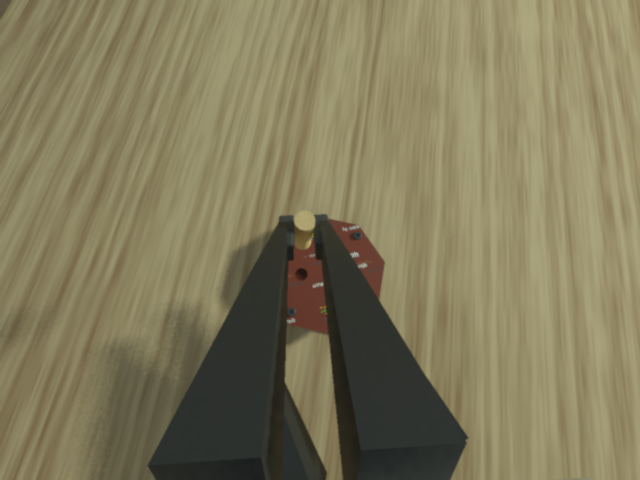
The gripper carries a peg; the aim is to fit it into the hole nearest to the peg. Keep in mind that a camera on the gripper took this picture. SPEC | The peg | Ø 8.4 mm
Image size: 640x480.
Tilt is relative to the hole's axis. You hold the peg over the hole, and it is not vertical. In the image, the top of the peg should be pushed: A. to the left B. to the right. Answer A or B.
A
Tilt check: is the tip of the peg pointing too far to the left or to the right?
left
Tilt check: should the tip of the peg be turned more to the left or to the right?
right
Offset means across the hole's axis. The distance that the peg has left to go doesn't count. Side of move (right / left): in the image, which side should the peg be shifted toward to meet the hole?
Left
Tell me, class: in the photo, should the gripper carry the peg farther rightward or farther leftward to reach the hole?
It should carry it farther leftward.
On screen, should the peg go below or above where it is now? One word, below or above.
below
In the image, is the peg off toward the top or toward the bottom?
Top
